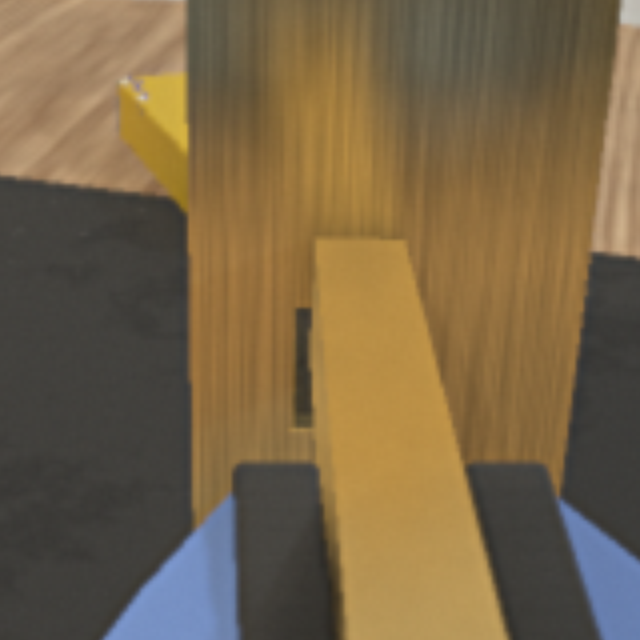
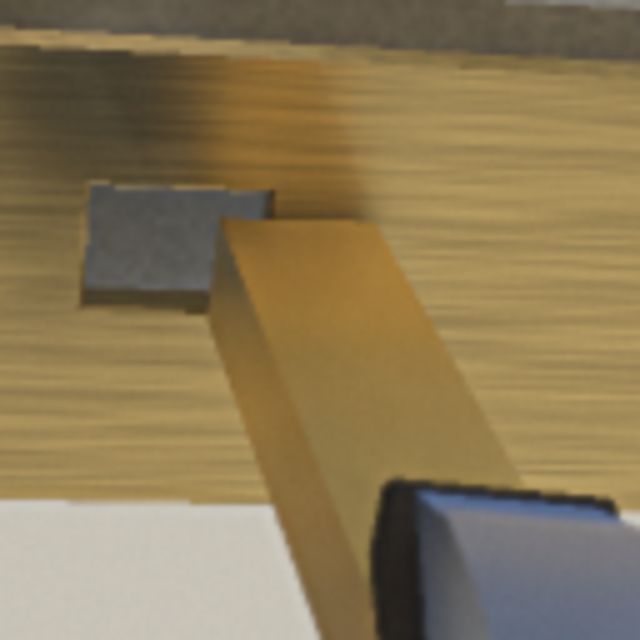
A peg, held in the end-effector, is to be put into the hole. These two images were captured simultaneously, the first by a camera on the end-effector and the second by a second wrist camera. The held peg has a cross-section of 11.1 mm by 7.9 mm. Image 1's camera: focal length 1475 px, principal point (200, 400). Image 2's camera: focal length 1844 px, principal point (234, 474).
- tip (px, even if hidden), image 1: (356, 295)
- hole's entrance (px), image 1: (345, 371)
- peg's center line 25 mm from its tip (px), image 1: (373, 411)
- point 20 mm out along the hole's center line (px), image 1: (361, 485)
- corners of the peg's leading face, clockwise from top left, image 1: (320, 241), (397, 243), (390, 347), (316, 345)
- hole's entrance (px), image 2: (175, 251)
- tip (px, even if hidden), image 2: (288, 268)
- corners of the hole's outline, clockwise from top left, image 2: (89, 187), (269, 194), (256, 312), (83, 306)
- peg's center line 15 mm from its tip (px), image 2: (336, 372)
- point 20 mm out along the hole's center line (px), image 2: (199, 401)
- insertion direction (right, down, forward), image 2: [-0.10, -0.56, 0.82]
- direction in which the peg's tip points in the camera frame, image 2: [-0.18, -0.54, 0.83]
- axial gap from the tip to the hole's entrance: 0.06 cm
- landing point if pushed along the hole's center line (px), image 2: (287, 264)
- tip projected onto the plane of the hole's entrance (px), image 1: (355, 292)

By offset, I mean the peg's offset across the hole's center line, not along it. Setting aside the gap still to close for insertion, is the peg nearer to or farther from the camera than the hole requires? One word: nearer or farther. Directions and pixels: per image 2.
farther

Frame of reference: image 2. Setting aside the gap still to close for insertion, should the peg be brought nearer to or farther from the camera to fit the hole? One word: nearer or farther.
nearer

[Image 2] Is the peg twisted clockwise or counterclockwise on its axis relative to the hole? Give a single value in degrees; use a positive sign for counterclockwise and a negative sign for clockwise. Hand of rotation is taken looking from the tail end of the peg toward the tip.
-1

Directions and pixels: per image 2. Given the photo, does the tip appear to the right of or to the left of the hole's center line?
right

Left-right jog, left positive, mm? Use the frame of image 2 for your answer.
7.6 mm

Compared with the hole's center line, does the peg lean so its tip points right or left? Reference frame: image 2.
left

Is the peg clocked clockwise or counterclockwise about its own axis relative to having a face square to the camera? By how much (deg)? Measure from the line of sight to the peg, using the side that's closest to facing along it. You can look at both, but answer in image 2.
29° clockwise

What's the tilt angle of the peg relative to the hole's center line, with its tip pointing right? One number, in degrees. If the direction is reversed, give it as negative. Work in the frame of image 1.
1

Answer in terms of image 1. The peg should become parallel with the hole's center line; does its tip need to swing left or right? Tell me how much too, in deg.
1° left
